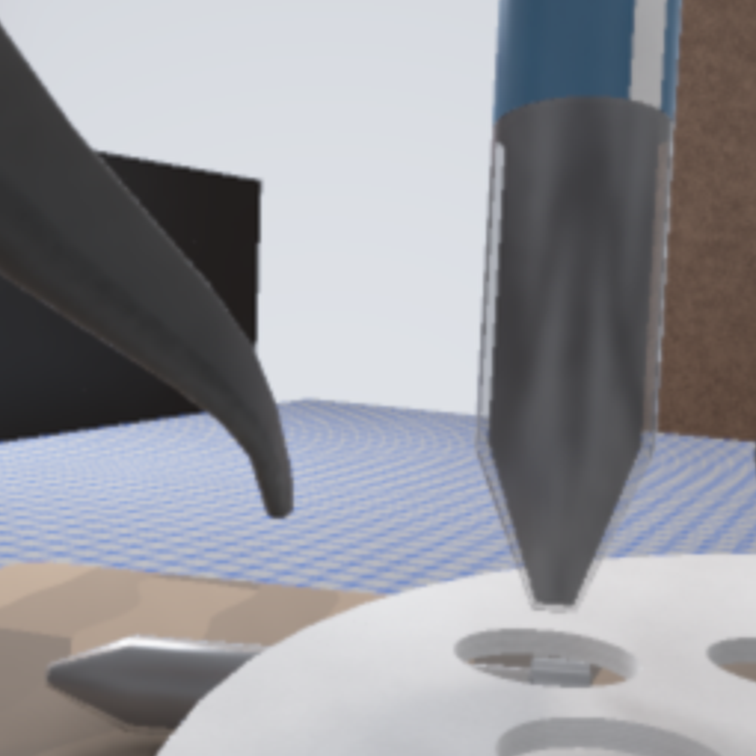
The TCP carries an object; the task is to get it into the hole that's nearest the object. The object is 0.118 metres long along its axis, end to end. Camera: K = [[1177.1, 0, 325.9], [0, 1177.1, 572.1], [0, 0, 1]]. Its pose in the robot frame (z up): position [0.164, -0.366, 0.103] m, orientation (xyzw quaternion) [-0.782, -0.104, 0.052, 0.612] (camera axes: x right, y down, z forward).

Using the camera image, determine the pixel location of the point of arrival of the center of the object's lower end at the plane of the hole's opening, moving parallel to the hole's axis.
[548, 665]

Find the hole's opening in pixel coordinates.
[546, 655]

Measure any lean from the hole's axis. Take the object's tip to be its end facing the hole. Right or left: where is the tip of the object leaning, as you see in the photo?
right

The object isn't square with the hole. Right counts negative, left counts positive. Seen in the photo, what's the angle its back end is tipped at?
2°

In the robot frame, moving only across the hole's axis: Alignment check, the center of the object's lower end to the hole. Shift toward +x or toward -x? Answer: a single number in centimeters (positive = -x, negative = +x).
0.05

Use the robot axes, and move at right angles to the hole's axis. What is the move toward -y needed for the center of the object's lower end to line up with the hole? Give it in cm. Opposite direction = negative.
-0.39

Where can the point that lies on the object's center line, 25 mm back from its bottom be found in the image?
[565, 406]

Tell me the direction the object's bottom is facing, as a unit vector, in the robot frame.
[0.04, -0.24, -0.97]

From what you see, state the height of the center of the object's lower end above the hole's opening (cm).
0.70

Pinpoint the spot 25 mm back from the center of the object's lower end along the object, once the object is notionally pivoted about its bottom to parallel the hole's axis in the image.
[573, 405]

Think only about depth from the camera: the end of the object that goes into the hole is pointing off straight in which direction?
Toward the camera

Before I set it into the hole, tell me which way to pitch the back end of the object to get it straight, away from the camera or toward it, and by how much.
Toward the camera by 14°

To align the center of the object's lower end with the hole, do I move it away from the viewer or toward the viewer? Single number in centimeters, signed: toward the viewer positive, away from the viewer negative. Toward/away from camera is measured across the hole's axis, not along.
-0.39

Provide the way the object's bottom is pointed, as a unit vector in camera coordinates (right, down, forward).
[-0.06, 1.00, 0.01]

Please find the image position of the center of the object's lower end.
[554, 611]

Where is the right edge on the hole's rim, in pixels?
[641, 665]

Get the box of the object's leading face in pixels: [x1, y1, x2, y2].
[531, 609, 576, 612]

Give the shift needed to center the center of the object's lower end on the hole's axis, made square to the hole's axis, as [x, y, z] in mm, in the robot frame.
[-0.5, 3.9, 0.0]
